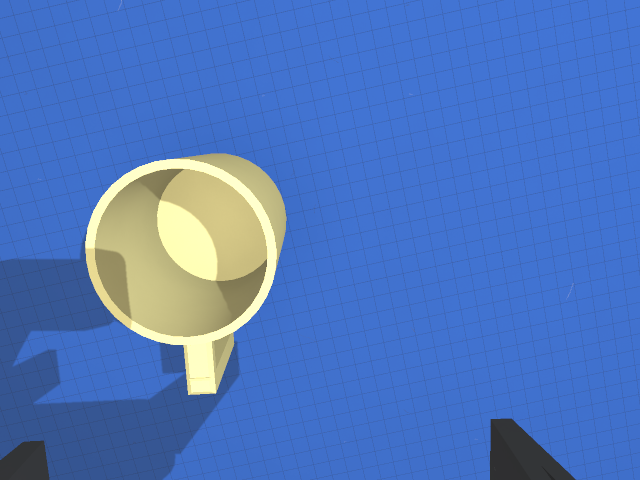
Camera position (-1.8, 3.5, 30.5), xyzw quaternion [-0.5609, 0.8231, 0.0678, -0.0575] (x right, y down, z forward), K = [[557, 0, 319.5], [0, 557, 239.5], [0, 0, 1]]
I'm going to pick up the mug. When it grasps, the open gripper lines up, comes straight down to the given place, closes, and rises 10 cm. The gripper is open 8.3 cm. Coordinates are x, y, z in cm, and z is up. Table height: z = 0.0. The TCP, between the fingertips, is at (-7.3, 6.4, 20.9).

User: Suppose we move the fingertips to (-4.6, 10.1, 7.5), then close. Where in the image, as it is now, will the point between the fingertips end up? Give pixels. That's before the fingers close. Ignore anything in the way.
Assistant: (188, 262)

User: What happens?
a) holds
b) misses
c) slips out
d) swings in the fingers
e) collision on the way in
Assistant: a

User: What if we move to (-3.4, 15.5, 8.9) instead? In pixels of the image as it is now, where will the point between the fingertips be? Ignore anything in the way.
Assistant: (43, 290)
